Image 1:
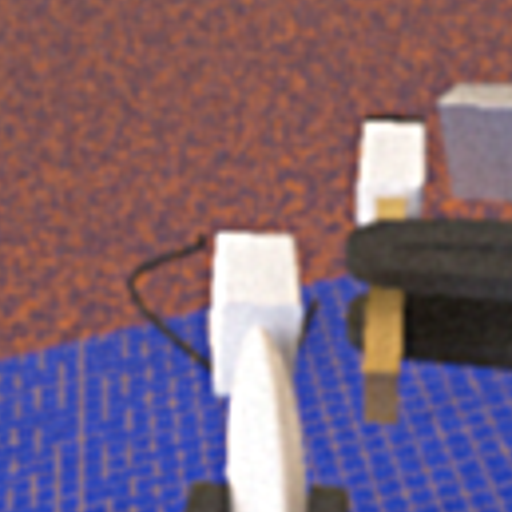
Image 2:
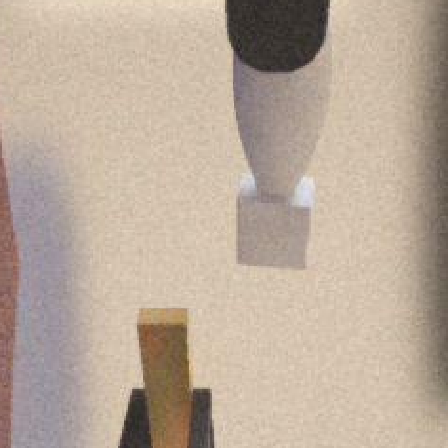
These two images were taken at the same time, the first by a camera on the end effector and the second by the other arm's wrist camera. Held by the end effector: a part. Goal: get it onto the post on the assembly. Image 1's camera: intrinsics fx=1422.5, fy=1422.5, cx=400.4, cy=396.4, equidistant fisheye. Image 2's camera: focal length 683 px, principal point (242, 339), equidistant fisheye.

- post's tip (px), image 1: (380, 398)
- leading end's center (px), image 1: (252, 280)
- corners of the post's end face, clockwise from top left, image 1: (362, 371), (399, 372), (398, 424), (362, 423)
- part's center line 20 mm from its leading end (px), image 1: (258, 364)
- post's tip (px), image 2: (162, 315)
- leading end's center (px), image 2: (273, 252)
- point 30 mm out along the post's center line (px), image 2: (152, 179)
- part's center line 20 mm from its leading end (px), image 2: (277, 176)
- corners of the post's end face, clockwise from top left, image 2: (139, 307), (187, 307), (186, 323), (136, 323)
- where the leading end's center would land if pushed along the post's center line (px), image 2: (272, 266)
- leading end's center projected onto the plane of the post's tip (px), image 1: (255, 266)
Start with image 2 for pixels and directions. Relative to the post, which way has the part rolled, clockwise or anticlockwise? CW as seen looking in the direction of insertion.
clockwise
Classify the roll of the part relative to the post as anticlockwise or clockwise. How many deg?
6.7 deg clockwise
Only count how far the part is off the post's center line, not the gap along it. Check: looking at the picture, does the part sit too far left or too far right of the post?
Too far right
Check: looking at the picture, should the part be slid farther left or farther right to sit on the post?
Farther left
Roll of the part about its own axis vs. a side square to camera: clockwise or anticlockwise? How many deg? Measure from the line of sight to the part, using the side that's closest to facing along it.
2.7 deg clockwise
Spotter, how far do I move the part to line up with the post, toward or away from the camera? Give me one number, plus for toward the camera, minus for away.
+17 mm
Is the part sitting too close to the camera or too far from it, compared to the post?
Too far
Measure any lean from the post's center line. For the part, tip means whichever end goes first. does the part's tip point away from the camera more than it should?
yes
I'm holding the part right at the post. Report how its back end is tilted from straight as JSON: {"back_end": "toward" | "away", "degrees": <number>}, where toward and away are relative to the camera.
{"back_end": "toward", "degrees": 8.3}
